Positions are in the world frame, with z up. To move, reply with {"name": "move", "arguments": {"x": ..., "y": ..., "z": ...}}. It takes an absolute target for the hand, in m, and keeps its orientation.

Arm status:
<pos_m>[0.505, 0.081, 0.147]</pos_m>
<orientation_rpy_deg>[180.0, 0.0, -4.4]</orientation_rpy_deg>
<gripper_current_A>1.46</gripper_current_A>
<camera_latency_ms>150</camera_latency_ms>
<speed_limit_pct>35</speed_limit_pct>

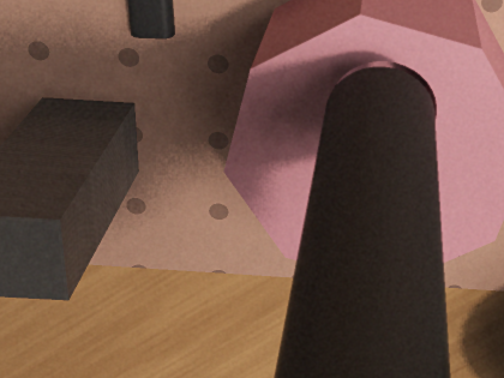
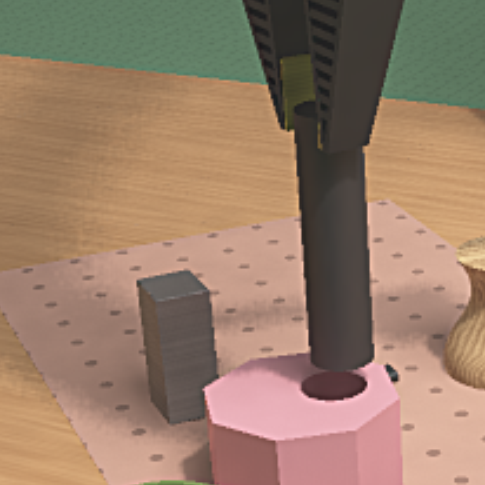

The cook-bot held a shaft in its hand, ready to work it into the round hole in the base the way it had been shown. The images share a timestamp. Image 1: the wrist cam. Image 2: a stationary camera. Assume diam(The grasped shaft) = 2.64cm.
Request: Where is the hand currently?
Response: [0.505, 0.081, 0.147]
